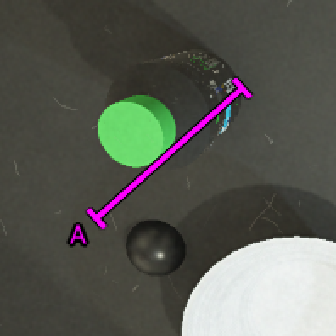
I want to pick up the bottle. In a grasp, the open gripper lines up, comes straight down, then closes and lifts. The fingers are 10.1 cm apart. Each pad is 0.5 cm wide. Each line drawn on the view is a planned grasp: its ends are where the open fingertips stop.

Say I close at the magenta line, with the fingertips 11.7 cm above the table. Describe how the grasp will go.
It slips out as the fingers close.
